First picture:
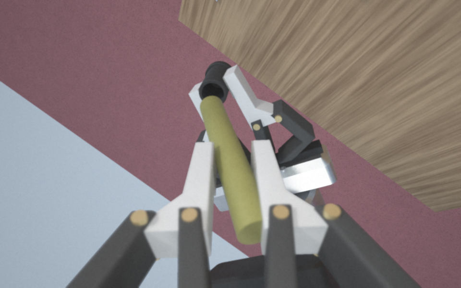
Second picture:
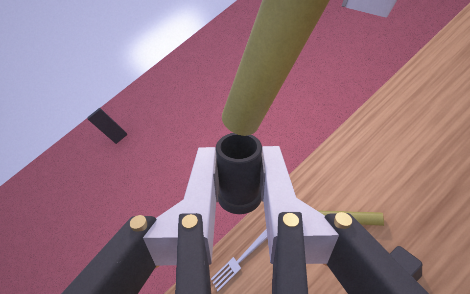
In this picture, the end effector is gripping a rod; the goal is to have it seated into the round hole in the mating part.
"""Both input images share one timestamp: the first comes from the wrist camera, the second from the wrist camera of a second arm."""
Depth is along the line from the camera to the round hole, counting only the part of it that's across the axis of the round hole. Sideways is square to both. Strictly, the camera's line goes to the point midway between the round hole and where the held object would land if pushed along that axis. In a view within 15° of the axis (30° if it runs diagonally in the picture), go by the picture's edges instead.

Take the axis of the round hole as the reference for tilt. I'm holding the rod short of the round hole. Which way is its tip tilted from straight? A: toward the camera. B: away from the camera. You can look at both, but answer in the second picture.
B

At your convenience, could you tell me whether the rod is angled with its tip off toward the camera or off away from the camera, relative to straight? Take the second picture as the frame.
Away

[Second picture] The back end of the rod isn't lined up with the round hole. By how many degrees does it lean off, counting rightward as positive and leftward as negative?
+17°

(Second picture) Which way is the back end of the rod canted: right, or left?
It's canted right.

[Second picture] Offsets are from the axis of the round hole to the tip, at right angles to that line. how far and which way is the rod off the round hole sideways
0.8 mm right

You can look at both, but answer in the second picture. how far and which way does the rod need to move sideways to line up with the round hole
0.8 mm left

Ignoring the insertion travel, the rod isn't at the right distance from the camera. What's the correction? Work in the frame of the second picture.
Move it farther from the camera.
